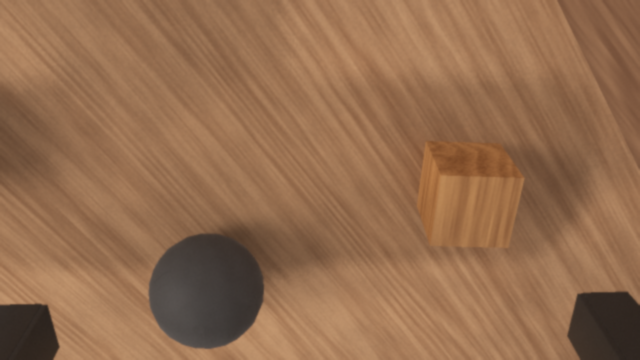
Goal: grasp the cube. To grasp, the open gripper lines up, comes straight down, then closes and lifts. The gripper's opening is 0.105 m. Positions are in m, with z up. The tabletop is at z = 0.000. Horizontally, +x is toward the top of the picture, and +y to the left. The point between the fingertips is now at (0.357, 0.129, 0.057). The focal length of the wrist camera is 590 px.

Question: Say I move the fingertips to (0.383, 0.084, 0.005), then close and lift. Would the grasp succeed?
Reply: No

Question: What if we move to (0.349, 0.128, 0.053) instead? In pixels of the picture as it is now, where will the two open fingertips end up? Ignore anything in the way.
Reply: (73, 341) and (560, 331)
